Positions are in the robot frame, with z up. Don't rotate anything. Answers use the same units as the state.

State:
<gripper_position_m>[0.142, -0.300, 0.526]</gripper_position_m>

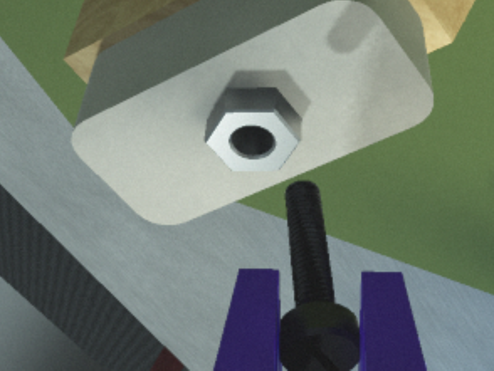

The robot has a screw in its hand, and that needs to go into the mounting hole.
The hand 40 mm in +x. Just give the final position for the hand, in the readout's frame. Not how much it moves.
[0.182, -0.300, 0.526]
